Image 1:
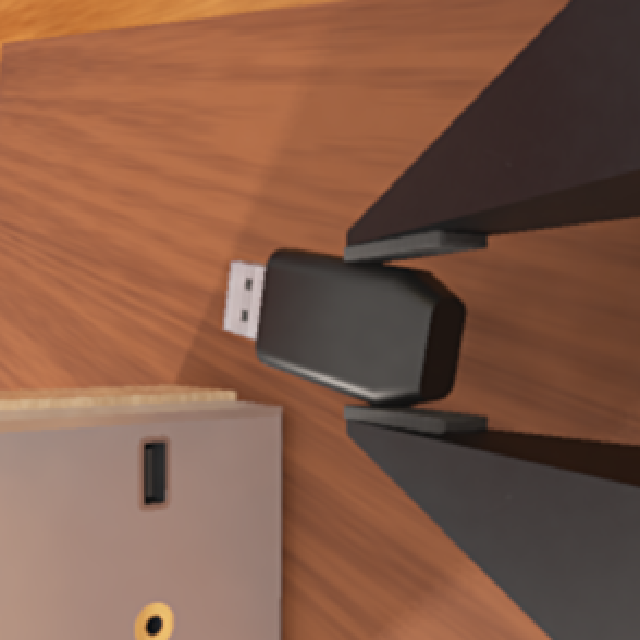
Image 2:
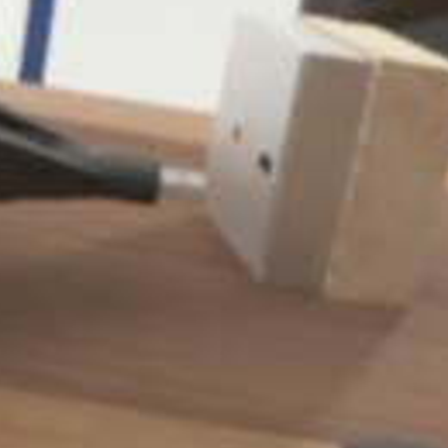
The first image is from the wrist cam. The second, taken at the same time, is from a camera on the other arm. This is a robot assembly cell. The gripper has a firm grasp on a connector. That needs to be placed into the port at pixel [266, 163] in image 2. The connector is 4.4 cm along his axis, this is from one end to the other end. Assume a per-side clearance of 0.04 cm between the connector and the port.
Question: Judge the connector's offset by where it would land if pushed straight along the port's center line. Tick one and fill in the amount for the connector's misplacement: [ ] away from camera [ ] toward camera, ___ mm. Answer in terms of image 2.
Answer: Toward camera, 33.6 mm
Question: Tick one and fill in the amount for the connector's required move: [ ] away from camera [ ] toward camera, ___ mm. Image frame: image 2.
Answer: Away from camera, 33.6 mm
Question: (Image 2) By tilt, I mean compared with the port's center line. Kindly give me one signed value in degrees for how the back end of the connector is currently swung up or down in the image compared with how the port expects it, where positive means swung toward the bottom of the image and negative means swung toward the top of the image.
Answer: -2°
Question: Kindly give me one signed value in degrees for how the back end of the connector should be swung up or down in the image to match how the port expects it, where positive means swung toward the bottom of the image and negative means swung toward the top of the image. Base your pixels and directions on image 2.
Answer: +2°
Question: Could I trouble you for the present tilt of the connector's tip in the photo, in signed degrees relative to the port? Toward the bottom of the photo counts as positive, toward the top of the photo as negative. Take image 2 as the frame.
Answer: +2°
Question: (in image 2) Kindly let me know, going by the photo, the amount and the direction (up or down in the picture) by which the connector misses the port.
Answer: Down, 8.9 mm
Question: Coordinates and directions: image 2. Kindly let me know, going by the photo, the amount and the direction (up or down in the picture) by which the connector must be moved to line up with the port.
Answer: Up, 8.9 mm
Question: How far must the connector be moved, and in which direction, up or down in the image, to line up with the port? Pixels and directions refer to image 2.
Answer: 8.9 mm up
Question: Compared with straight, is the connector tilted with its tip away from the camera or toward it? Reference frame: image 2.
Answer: It's tilted with its tip toward the camera.
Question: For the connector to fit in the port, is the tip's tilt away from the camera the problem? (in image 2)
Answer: No
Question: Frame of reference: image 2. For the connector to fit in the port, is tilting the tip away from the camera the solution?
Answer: Yes
